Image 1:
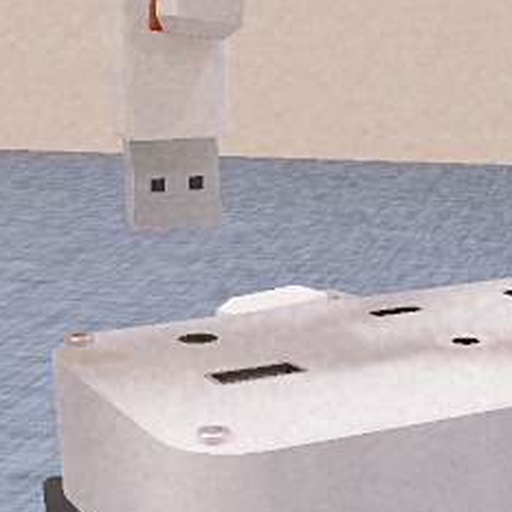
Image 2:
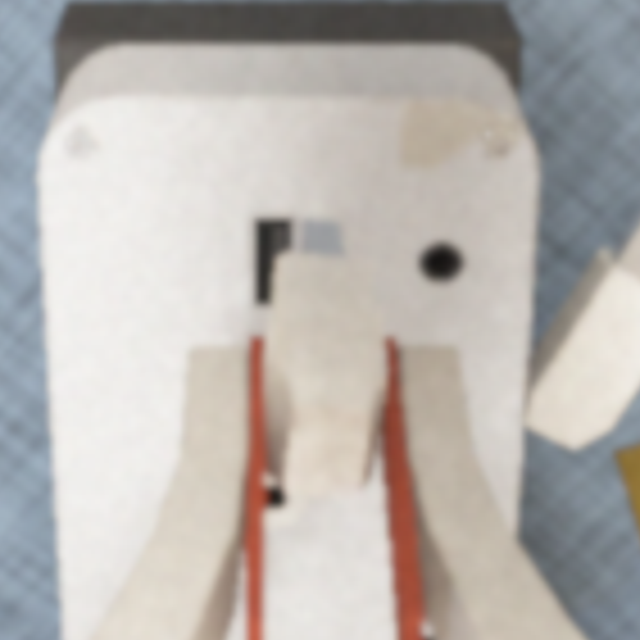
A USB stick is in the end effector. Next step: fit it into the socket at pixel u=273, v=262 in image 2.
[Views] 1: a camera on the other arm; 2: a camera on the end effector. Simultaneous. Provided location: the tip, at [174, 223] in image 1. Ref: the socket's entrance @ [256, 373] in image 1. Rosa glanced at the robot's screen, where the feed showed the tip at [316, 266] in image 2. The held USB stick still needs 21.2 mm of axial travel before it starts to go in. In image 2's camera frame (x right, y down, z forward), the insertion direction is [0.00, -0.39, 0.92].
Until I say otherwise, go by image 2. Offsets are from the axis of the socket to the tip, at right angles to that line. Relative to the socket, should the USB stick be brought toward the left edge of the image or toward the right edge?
It should be brought toward the left edge.
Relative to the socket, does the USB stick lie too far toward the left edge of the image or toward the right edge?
It lies too far toward the right edge.
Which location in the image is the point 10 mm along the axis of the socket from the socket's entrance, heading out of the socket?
[273, 296]
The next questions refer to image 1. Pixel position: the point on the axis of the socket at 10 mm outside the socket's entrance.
[253, 304]
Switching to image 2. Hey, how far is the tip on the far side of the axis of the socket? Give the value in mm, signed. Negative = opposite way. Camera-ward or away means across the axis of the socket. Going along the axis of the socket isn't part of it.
-9.0
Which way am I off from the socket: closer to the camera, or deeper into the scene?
Closer to the camera.
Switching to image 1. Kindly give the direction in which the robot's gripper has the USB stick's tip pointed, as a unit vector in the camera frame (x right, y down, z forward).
[0.00, 0.94, 0.35]
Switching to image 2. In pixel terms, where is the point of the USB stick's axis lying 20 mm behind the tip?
[321, 347]
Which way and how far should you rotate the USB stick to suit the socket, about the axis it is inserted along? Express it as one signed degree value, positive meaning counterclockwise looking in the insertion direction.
+6°
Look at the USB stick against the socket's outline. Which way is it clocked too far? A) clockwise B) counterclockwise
A
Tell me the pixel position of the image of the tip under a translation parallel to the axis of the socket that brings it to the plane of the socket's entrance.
[312, 196]
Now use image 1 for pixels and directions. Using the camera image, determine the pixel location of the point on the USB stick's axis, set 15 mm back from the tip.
[168, 111]
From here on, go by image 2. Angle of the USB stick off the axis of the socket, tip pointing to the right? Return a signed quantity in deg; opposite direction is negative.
0
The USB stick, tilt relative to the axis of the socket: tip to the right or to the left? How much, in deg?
0°
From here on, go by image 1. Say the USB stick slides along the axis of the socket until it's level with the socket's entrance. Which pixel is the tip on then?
[182, 373]
